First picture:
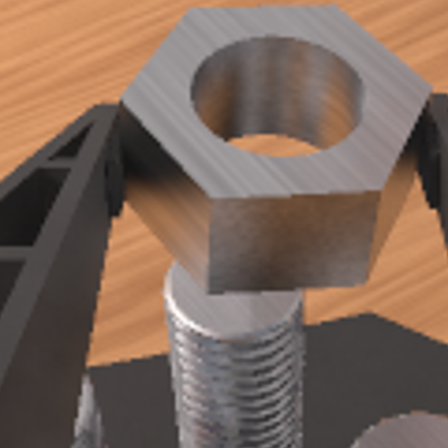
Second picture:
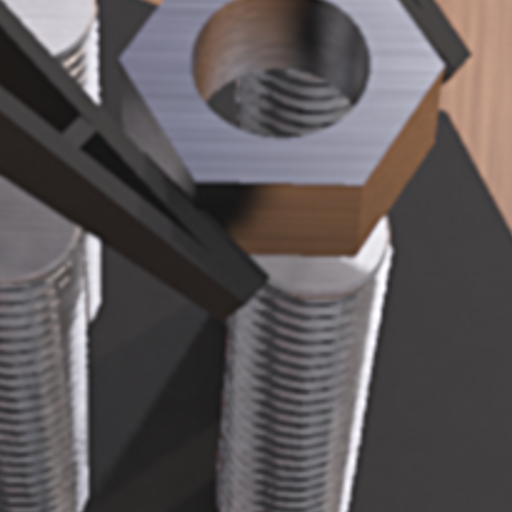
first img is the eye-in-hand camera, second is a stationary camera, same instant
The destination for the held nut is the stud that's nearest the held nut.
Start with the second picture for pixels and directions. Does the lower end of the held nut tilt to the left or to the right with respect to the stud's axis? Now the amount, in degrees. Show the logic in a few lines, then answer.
Lower end at (277, 140)
10 mm back along its center line: (279, 95)
If it were straight, that would be at (282, 91)
The difference has a component of 2.7 px to the left
At about 8.61 px/mm, that's 2.7 / 8.61 = 0.3 mm
Its tail end leans asin(0.3 / 10) = 2° that way, so its lower end points to the right
=> right, 2°
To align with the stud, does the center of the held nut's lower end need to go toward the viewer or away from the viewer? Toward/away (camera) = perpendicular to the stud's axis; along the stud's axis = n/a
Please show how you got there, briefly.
The second picture: lower end at (277, 140), stud at (314, 231)
The first picture: lower end at (269, 192), stud at (234, 282)
Let g be the gap along the axis, d the offset away from the second picture's camera, and s the offset to the right in the second picture
s ≈ -5.7 mm
In the second picture it looks 10.2 mm out along the axis: 0.55 g + 0.84 d + 0.01 s = 10.2
In the first picture it looks 11.1 mm out along the axis: 0.62 g - 0.38 d + 0.68 s = 11.1
Solving: g = 22.6 mm, d = -2.6 mm
=> away
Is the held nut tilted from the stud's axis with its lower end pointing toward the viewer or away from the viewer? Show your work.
If it were straight, the held nut would be seen about 35° from end-on
It's seen about 32° from end-on
Its tail end leans 35 - 32 = 3° toward the viewer, so its lower end points away from the viewer
=> away
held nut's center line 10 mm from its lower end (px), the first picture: (274, 136)
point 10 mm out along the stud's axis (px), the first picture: (232, 235)
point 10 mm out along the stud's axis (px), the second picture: (319, 187)
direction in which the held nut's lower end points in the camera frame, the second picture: [0.07, 0.54, 0.84]
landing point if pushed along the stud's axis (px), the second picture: (268, 241)
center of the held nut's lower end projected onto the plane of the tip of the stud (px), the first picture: (270, 302)
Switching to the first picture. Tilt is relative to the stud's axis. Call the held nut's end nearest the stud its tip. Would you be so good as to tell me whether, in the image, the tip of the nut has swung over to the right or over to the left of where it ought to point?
It has swung 4° over to the left.
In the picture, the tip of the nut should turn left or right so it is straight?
right
